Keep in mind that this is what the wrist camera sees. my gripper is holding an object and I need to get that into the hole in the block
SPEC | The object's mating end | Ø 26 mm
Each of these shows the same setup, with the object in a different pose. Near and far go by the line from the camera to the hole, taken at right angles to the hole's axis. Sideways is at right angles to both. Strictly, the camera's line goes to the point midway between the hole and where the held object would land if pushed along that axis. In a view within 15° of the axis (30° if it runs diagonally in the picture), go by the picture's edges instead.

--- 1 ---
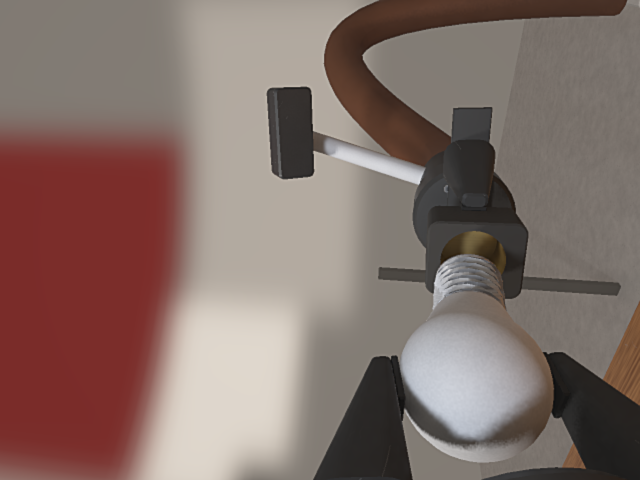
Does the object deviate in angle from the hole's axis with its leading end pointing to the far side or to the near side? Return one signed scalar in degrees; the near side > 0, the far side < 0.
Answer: 9.9
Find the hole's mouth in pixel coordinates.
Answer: (472, 260)

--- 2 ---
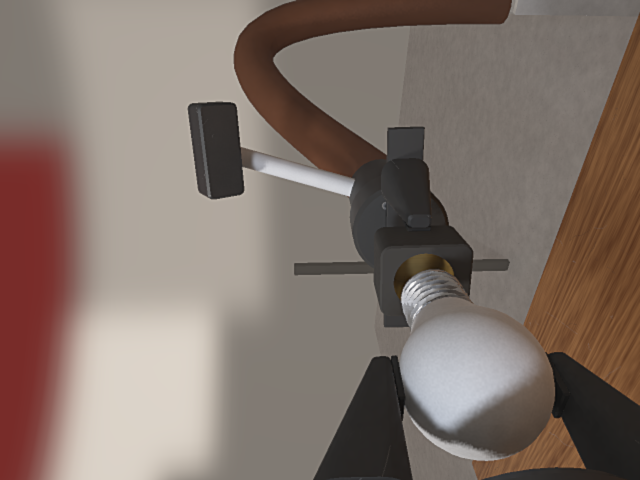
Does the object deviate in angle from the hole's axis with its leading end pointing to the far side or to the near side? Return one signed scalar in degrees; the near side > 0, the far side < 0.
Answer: 0.0
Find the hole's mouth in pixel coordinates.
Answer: (423, 281)

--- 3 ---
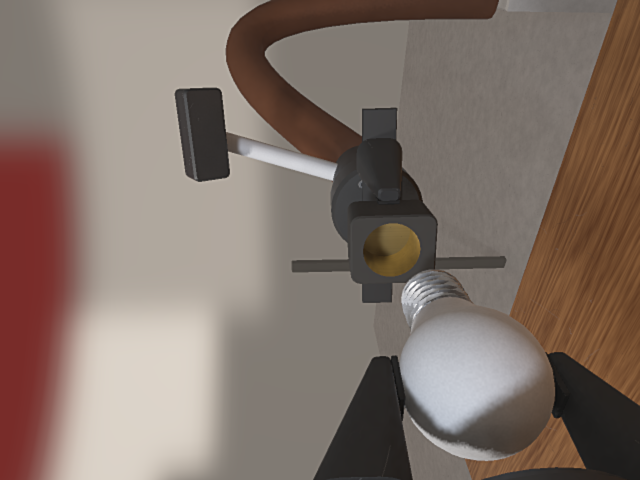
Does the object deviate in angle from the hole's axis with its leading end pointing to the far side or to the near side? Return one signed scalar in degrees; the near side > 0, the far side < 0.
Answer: 0.0
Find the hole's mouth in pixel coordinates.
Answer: (391, 250)

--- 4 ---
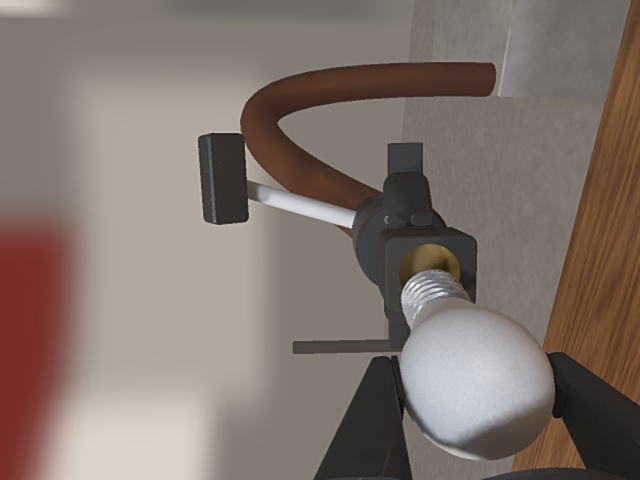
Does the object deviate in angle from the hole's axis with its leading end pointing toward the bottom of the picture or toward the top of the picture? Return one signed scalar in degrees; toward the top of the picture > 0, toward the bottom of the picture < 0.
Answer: 10.9
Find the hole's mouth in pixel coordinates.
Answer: (429, 274)

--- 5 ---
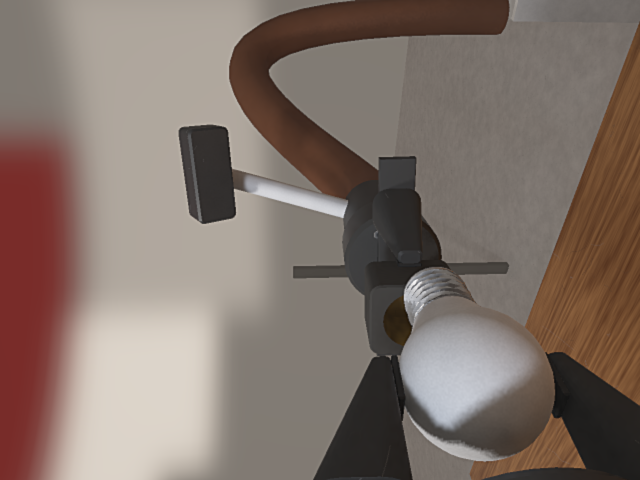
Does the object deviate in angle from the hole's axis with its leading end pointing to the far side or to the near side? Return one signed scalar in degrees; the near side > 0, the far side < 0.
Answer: 0.9
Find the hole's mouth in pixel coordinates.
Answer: (414, 320)

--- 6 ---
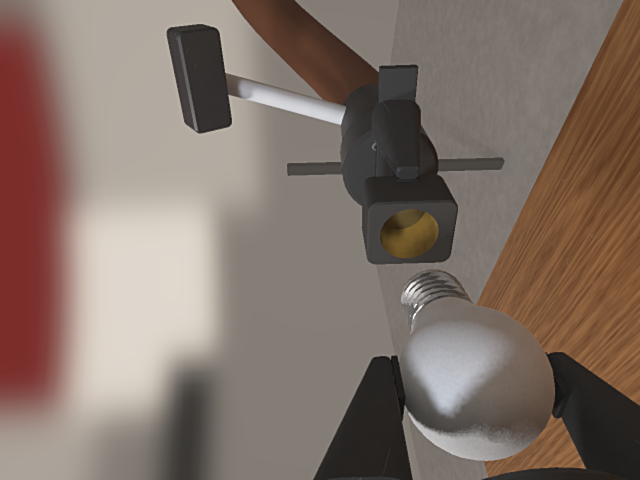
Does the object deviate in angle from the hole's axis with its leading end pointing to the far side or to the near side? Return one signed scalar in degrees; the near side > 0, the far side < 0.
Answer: -12.9
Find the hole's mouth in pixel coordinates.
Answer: (409, 234)

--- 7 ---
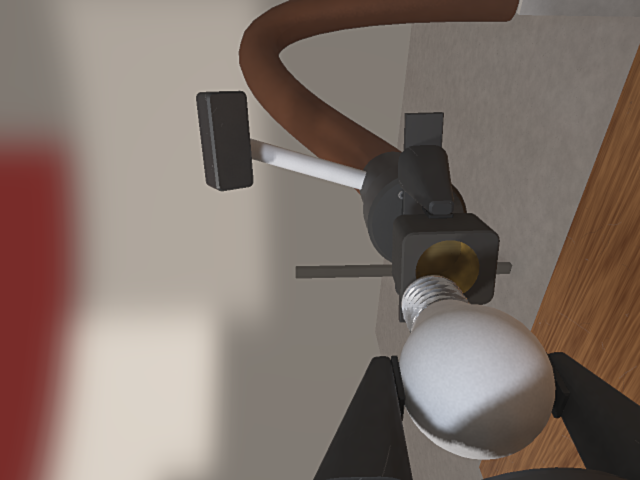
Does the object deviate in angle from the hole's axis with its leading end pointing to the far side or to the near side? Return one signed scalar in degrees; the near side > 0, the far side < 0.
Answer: -2.6
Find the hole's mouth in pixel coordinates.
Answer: (447, 270)

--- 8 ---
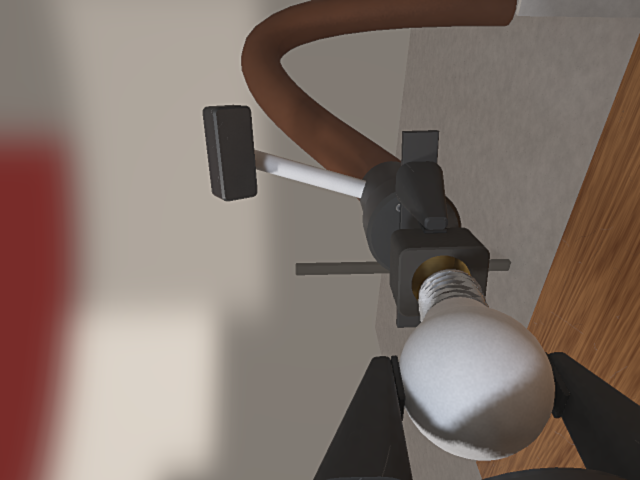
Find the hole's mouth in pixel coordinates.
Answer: (441, 282)
